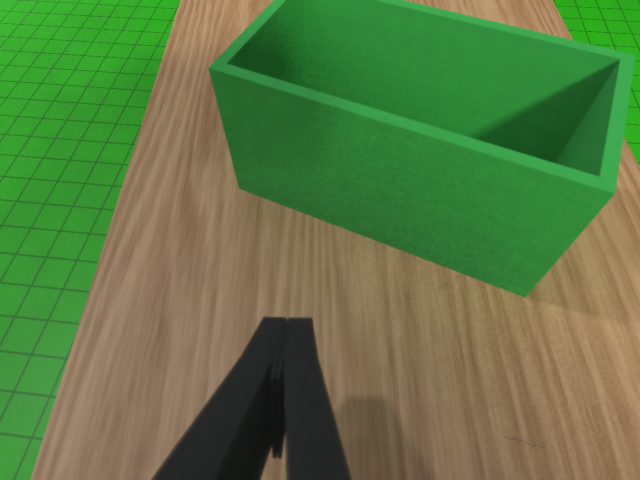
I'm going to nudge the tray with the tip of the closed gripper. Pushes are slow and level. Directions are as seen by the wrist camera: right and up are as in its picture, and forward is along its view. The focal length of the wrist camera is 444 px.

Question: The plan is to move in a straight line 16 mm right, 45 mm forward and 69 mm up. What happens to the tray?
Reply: It slides, and turns clockwise by about 20° (seen from above).

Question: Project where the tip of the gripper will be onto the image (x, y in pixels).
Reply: (344, 118)

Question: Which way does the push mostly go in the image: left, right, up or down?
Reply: up

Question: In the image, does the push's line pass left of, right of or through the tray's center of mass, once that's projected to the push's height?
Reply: Left of it

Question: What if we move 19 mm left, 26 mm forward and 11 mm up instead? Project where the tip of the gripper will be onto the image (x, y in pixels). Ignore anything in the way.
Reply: (231, 294)

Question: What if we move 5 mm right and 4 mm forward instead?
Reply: (310, 348)

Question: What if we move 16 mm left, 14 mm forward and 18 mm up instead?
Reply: (235, 275)

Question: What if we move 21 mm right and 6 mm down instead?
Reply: (373, 377)
